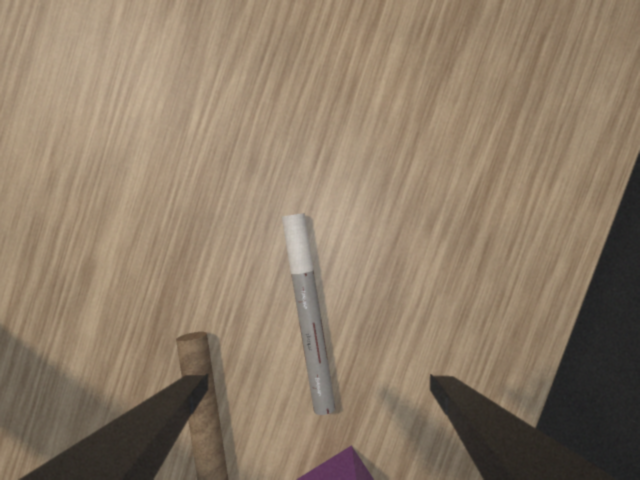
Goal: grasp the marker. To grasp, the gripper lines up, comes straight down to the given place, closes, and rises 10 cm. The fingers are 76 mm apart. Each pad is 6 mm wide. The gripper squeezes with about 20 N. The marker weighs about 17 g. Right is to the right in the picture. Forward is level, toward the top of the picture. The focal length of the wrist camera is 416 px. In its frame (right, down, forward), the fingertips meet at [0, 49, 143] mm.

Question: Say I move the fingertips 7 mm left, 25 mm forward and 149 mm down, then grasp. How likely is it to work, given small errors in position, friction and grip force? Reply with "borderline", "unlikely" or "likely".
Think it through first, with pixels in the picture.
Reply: Open fingertips: [255, 259] and [364, 260]
Their height above the table: 8 mm
Way in: clear.
The fingers overlap it by 9 mm from their tips.
Width at the pads: 16 mm
Once gripped, the pads press on it about 5° from head-on.
Weight: about 17 g
Center of mass: [309, 313], 38 mm horizontally from the middle of where it's gripped
The pads can hold that.
Answer: likely

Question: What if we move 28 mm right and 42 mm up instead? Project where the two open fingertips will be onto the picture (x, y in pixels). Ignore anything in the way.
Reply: [277, 449] and [587, 450]

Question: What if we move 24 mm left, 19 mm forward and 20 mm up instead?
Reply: [106, 346] and [365, 347]
